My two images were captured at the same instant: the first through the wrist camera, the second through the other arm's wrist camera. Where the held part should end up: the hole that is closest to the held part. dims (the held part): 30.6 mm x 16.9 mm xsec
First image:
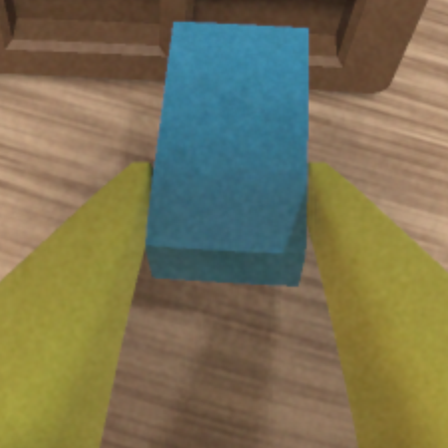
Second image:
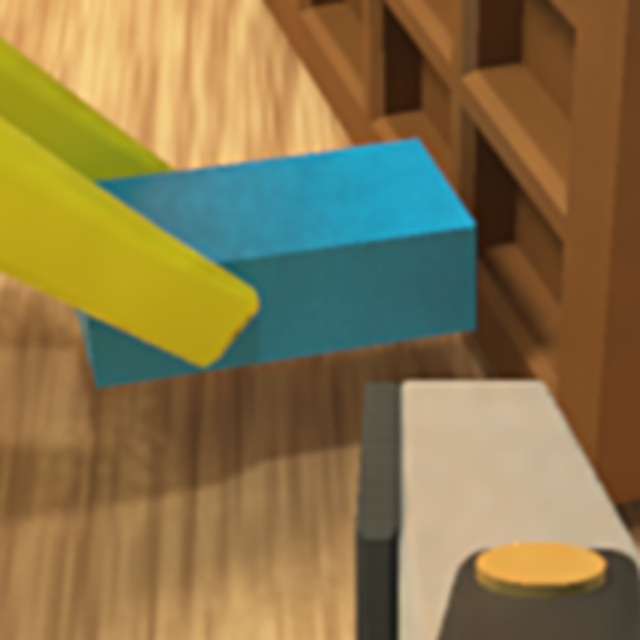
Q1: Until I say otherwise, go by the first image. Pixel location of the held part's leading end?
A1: (240, 47)

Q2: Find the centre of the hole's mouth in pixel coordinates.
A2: (270, 28)

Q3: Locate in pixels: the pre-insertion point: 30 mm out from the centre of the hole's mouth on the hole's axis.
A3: (274, 134)

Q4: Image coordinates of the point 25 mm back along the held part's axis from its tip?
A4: (234, 137)

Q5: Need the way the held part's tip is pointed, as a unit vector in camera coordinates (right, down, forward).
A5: [0.06, -0.87, 0.50]

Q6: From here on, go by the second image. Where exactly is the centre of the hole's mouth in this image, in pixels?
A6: (506, 250)

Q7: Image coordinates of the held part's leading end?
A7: (446, 231)

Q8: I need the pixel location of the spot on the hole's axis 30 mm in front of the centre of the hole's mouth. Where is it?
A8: (311, 287)

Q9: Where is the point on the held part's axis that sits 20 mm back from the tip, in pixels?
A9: (316, 250)

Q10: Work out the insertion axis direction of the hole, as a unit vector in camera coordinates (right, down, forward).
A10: [0.95, -0.19, 0.25]

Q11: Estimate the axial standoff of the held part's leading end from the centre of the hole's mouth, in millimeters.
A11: 6.8 mm

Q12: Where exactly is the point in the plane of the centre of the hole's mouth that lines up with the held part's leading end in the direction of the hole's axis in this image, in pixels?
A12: (489, 223)

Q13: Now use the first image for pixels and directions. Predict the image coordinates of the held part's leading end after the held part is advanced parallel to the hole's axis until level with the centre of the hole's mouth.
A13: (240, 25)

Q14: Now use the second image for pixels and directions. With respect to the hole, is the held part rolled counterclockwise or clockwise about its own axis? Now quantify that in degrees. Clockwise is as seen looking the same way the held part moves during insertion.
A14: counterclockwise, 5°

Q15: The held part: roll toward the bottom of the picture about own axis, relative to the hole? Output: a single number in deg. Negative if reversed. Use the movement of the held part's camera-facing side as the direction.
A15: -5

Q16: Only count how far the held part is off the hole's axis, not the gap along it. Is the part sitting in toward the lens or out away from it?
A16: out

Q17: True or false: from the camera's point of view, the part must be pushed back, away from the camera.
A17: False

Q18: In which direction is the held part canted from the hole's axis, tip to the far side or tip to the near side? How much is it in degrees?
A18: near side, 3°

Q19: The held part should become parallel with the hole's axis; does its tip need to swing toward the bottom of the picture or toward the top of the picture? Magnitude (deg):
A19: up, 2°

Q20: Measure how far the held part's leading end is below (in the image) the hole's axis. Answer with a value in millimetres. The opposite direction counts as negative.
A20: -4.4

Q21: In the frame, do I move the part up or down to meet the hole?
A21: down

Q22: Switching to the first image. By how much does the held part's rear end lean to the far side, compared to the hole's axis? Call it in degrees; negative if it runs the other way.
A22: -1
